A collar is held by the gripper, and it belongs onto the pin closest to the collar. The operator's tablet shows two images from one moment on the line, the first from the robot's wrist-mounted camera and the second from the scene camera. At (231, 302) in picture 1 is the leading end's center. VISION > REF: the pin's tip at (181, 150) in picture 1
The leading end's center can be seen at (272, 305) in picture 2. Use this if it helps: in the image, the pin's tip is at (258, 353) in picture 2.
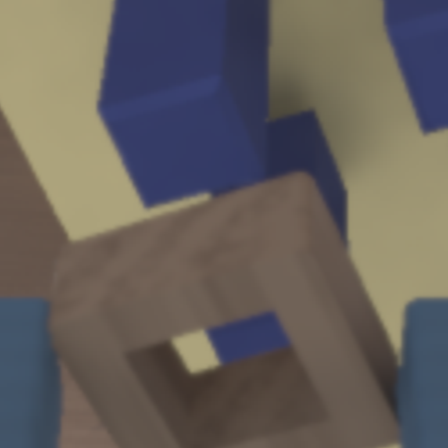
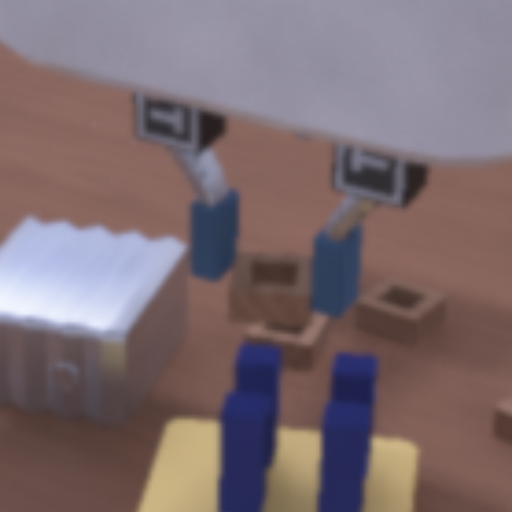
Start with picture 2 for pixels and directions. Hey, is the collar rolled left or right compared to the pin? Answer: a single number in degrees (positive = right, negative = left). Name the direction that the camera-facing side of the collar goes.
3
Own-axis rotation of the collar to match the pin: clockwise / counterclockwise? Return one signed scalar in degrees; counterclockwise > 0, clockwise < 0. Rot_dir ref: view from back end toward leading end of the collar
-3
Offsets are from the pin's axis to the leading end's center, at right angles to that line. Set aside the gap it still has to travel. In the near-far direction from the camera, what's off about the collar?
It's too near the camera.
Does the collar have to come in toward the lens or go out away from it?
out
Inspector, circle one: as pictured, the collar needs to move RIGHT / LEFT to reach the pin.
Left
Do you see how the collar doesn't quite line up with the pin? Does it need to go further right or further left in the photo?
It needs to go further left.
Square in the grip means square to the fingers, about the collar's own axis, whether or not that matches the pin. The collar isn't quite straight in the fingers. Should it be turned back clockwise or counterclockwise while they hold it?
It should be turned back clockwise, 22 degrees.
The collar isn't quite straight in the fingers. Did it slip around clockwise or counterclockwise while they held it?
It slipped around counterclockwise, 22 degrees.
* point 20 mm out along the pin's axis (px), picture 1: (165, 326)
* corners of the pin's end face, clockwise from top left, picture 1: (110, 122), (214, 93), (251, 178), (150, 205)
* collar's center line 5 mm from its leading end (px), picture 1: (229, 351)
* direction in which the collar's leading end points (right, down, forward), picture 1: [0.02, -0.63, 0.77]
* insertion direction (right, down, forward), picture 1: [0.03, -0.62, 0.79]
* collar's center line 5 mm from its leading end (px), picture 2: (273, 285)
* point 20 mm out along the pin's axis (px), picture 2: (261, 276)
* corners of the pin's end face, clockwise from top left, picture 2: (243, 343), (278, 346), (273, 363), (238, 360)
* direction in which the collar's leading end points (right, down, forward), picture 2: [0.01, 0.86, 0.51]
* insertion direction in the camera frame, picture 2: [0.00, 0.87, 0.48]
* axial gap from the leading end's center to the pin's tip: 14.8 mm
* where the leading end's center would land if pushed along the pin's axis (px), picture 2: (270, 362)
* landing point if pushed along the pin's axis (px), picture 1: (237, 176)
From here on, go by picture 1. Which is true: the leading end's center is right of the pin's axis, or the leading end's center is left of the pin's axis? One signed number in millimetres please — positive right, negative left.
4.3
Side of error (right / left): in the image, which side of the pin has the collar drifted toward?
Right
